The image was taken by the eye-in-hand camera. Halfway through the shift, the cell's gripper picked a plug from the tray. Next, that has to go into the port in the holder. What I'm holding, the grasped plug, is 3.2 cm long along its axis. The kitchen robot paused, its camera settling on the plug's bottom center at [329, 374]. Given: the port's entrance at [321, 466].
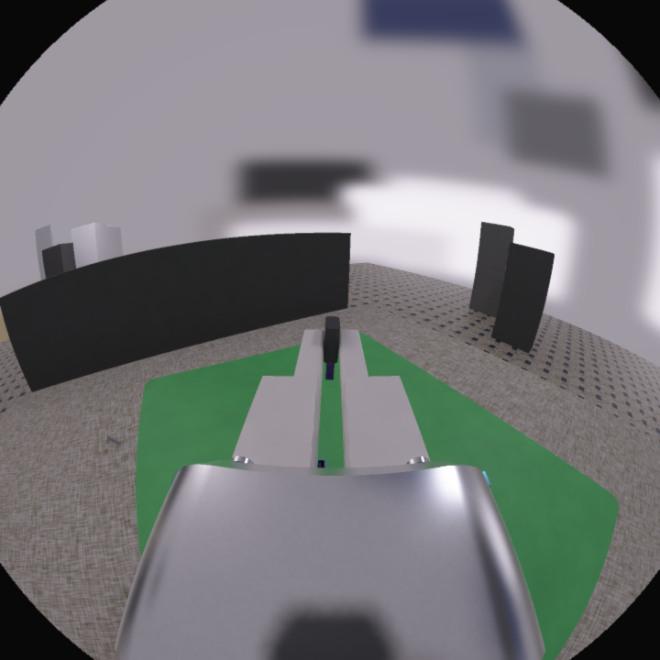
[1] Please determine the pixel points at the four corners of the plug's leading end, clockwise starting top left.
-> [325, 368], [333, 369], [333, 380], [325, 380]
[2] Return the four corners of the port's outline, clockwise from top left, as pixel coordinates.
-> [318, 460], [324, 460], [324, 473], [317, 472]
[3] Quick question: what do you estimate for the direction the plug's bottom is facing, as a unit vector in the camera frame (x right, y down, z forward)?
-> [-0.06, 0.92, 0.39]
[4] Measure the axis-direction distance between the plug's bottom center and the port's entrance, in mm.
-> 89.6
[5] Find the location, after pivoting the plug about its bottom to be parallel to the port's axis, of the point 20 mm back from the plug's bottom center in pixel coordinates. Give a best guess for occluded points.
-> [330, 343]
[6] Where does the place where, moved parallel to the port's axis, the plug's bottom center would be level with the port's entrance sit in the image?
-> [327, 466]
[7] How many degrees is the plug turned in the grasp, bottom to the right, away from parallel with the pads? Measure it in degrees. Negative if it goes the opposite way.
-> -3.2
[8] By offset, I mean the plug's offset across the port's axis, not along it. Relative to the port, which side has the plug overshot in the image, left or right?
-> Right
